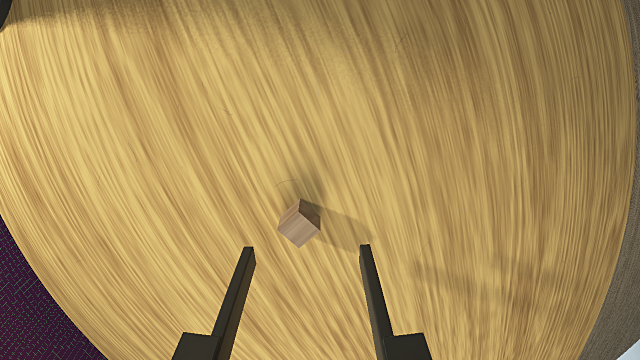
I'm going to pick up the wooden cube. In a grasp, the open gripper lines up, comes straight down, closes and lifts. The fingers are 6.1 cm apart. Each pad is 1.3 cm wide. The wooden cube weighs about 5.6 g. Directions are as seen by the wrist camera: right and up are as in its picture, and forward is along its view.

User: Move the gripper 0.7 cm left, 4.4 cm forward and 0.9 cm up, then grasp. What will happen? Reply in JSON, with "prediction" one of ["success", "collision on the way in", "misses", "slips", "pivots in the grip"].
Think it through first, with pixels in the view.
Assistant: Open fingertips: (258, 228) and (341, 226)
Their height above the table: 1.1 cm
Way in: clear.
The fingers overlap it by 1.0 cm from their tips.
Width at the pads: 2.9 cm
Once gripped, the pads press on it head-on.
Weight: about 5.6 g
Center of mass: (299, 223), 0.3 cm horizontally from the middle of where it's gripped
The pads can hold that.
Answer: {"prediction": "success"}

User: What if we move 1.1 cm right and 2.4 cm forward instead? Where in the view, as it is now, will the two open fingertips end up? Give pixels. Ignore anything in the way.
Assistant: (279, 246) and (370, 244)

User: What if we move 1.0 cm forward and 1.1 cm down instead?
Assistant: (259, 267) and (356, 265)
